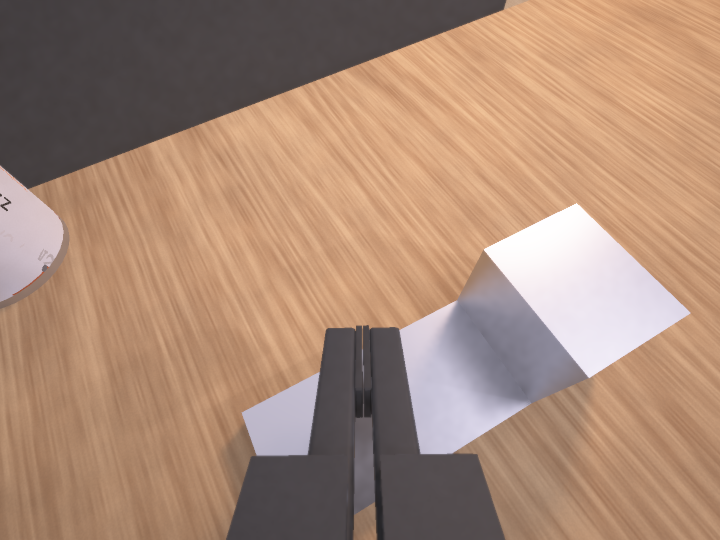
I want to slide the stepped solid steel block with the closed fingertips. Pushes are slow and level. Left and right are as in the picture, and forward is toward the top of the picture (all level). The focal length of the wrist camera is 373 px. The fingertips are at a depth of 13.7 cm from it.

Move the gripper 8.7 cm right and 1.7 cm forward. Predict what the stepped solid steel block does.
It slides, and turns clockwise by about 10° (seen from above).

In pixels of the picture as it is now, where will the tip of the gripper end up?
[584, 293]

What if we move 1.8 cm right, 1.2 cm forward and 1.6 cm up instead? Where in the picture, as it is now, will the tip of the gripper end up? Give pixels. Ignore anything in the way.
[415, 289]

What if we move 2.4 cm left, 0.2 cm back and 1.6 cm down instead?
[303, 354]
